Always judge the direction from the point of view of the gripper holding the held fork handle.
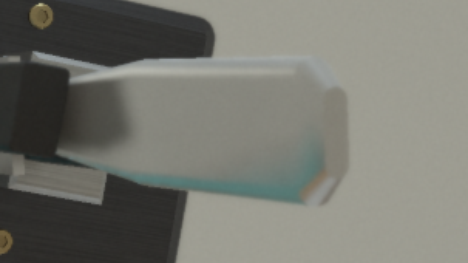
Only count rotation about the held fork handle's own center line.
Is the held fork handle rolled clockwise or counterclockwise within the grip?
Clockwise
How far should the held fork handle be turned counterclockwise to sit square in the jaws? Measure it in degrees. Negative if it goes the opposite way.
13
